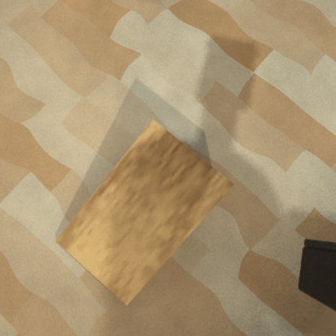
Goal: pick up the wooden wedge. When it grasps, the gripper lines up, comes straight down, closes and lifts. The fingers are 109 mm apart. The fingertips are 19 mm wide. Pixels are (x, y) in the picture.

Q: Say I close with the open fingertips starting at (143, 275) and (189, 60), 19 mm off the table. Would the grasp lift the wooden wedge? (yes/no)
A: no
